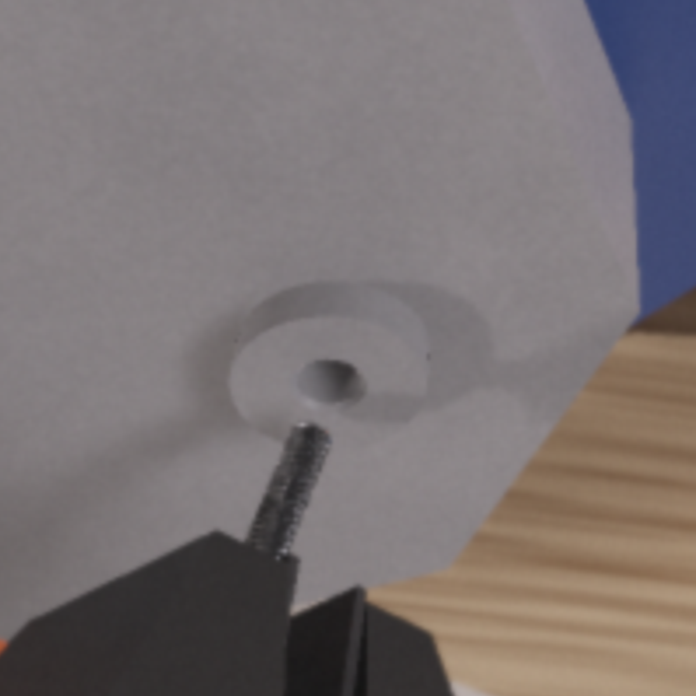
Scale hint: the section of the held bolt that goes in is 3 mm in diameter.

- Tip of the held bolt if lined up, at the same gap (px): [324, 412]
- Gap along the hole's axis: 2.0 mm
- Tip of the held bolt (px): [312, 434]
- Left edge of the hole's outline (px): [295, 383]
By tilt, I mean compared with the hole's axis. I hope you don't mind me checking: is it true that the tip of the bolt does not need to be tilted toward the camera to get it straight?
Yes
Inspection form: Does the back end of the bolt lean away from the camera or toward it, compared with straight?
The back end leans 8° away from the camera.
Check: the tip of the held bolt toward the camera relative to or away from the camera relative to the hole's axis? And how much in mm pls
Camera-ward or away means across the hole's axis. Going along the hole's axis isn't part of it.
Away, 2.1 mm
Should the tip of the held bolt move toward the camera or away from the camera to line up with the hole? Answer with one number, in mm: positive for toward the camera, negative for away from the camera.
2.1
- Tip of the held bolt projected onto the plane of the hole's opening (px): [316, 406]
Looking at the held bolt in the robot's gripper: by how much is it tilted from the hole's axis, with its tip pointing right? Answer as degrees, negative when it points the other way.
14
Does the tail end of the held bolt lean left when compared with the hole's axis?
Yes
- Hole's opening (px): [328, 385]
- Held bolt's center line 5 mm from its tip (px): [282, 507]
